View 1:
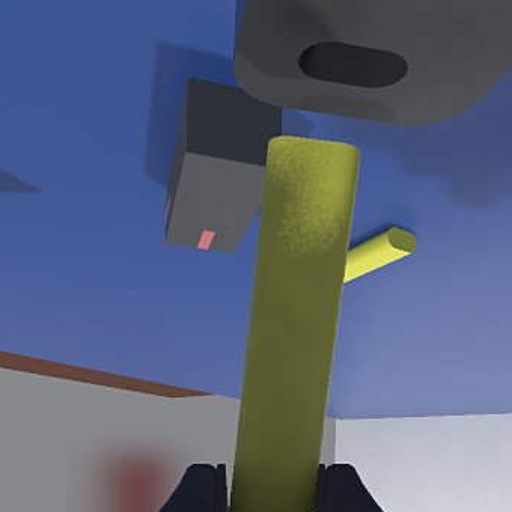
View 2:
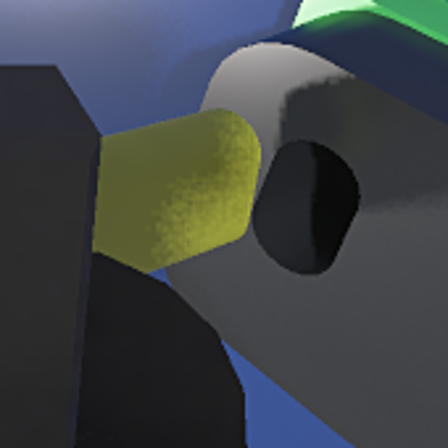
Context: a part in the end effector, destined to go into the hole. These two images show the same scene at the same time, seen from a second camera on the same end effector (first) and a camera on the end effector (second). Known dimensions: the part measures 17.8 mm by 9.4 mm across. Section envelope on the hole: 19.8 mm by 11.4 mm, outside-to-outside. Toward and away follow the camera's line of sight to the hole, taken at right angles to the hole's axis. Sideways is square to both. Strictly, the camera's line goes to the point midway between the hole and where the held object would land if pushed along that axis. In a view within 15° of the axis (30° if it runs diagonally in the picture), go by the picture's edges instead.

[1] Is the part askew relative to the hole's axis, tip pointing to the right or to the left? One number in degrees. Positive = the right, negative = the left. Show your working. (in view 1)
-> Tip at [314, 148]
50 mm back along its center line: [283, 408]
If it were straight, that would be at [300, 410]
The difference has a component of 17.8 px to the left
At about 4.92 px/mm, that's 17.8 / 4.92 = 3.6 mm
Its tail end leans asin(3.6 / 50) = 4° that way, so its tip points to the right
Answer: 4
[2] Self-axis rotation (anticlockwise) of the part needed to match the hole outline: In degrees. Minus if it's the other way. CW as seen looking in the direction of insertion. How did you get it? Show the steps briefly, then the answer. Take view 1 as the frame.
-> Across its tip, its midline runs from [268, 143] to [360, 154]
Matched to the hole, that would run from [269, 140] to [358, 157]
So it's rolled about 11° anticlockwise
Answer: -11
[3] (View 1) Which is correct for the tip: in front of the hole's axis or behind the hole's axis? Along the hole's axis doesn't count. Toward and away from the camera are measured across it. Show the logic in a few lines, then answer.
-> View 1: tip at [314, 148], hole at [353, 66]
View 2: tip at [220, 174], hole at [303, 208]
Let g be the gap along the axis, d the offset away from view 1's camera, and s the offset to the right in view 1
s ≈ -6.2 mm
In view 1 it looks 12.9 mm out along the axis: 0.87 g + 0.5 d + 0.01 s = 12.9
In view 2 it looks -8.1 mm across the axis (down is positive): -0.77 d + 0.64 s = -8.1
Solving: g = 11.8 mm, d = 5.4 mm
Answer: behind
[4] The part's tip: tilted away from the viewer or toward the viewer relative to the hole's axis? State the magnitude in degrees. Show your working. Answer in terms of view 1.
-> If it were straight, the part would be seen about 66° from end-on
It's seen about 71° from end-on
Its tail end leans 71 - 66 = 5° away from the viewer, so its tip points toward the viewer
Answer: toward, 5°
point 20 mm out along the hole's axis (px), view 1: [346, 182]
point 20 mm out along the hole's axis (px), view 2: [225, 257]
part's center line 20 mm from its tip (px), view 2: [122, 206]
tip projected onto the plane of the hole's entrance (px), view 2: [266, 150]
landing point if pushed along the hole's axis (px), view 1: [318, 83]
